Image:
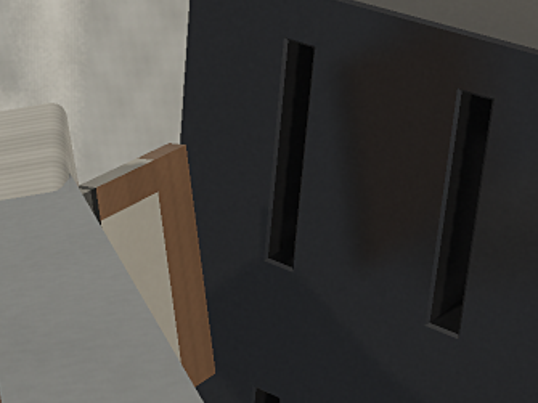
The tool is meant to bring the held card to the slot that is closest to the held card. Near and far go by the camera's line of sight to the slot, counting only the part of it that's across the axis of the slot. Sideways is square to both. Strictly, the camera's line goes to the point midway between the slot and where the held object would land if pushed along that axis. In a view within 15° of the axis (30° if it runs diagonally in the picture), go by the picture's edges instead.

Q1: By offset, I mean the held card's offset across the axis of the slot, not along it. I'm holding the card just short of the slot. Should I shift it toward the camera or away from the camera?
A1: I should shift it toward the camera.

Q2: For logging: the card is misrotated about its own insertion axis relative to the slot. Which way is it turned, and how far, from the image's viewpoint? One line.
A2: counterclockwise 13 degrees

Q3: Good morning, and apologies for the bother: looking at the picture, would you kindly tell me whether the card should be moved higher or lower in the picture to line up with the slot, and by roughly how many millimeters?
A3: Higher, by 4.4 mm

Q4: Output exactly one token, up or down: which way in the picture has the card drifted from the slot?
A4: down
